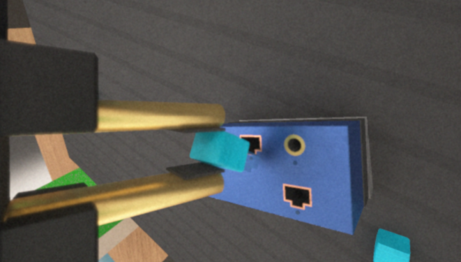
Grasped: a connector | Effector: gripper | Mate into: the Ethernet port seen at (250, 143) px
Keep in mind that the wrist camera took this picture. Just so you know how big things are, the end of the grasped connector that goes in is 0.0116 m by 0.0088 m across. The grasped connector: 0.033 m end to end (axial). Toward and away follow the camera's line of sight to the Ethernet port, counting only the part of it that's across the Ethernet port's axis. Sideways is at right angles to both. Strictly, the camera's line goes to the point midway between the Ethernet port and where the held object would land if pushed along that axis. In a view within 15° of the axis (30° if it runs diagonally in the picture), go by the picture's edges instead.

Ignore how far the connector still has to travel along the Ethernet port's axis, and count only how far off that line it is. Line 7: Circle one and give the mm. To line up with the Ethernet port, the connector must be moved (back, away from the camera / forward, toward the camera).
Back, away from the camera, 1.3 mm
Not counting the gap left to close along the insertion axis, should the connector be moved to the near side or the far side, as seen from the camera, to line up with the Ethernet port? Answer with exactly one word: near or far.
far
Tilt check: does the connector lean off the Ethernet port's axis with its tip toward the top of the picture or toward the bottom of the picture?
Down
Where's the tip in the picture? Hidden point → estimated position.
(248, 160)
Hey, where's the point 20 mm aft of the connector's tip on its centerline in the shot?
(225, 152)
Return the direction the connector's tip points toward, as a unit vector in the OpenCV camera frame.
[0.61, 0.34, 0.72]
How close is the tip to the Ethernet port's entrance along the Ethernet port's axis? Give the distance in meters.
0.0086 m
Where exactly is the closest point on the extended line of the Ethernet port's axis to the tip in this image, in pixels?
(241, 145)
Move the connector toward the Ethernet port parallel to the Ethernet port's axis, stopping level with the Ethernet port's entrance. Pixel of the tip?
(257, 157)
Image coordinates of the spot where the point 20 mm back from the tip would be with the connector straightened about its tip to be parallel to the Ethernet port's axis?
(224, 169)
